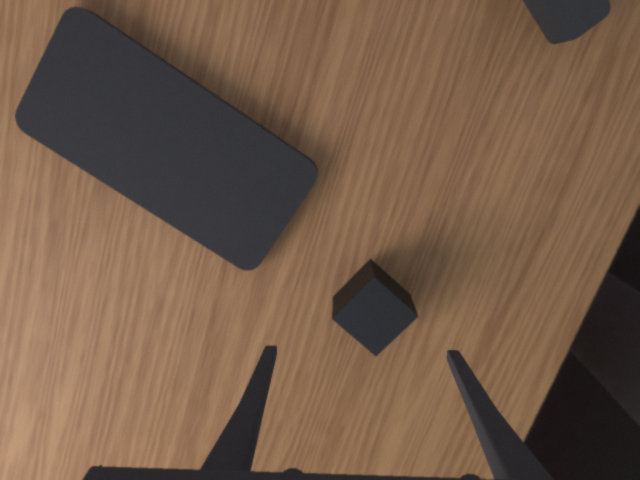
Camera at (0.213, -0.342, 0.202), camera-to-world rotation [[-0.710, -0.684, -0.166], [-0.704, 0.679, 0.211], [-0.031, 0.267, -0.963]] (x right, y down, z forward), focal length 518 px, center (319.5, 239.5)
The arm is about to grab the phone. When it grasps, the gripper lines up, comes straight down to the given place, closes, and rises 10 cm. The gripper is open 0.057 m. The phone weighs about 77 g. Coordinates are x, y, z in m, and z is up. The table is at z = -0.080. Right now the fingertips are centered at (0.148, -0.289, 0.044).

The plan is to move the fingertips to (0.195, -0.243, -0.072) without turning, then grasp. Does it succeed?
No.
